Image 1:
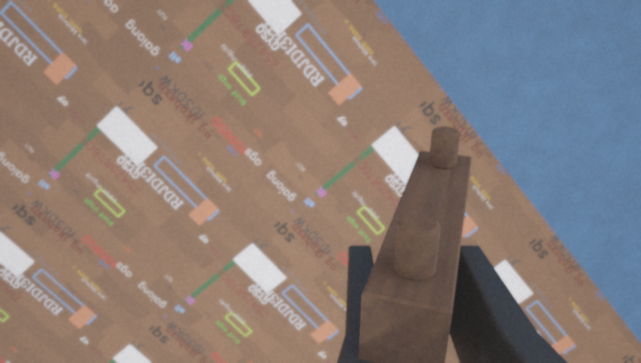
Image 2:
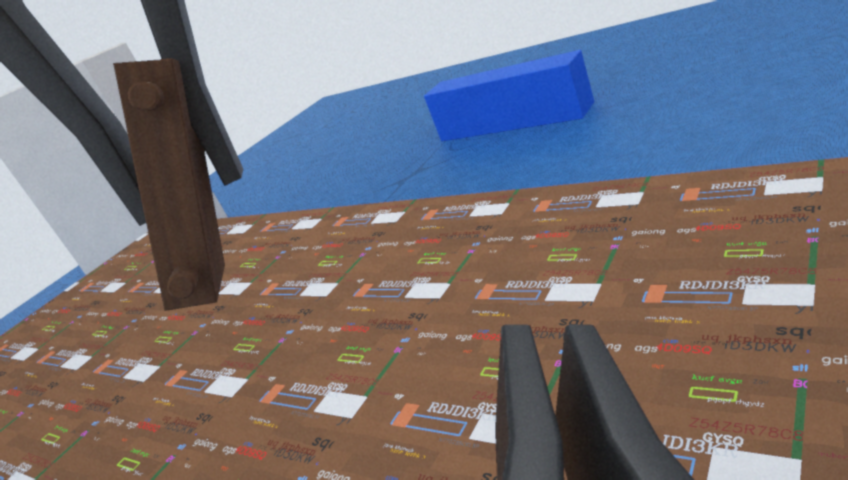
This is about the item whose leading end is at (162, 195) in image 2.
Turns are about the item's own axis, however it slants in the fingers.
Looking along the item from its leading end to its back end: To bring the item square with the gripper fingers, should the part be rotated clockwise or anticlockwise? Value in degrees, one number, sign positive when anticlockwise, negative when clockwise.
18.6
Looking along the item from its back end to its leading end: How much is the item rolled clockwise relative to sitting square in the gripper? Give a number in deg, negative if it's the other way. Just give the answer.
-18.6
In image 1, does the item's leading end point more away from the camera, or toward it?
Toward
